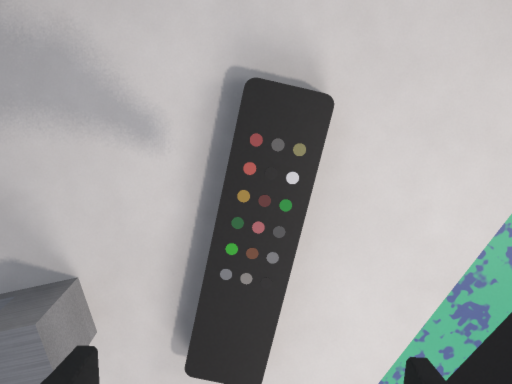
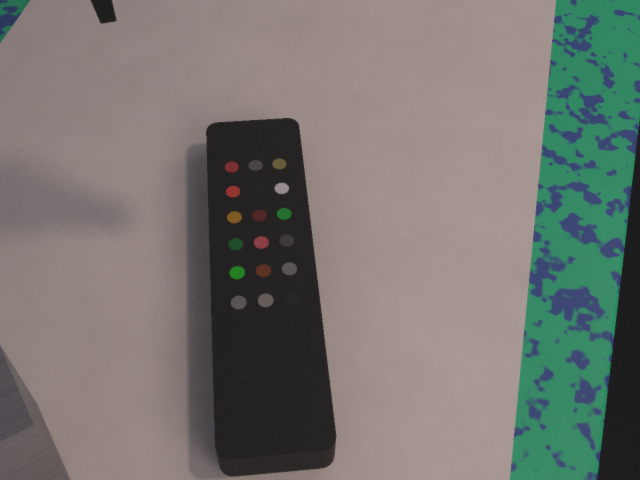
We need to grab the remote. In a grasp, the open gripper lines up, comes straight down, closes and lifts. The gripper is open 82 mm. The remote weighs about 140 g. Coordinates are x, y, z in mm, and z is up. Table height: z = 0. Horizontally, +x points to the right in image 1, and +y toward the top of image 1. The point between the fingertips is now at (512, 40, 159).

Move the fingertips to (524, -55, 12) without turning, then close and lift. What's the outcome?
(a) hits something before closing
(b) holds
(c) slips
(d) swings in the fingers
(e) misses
a

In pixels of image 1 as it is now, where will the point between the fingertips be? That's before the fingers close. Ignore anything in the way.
(276, 360)

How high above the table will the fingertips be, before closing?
12 mm

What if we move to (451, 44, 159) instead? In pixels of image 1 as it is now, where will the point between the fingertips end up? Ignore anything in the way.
(23, 360)

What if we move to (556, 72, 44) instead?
(345, 172)

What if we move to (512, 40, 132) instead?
(252, 322)
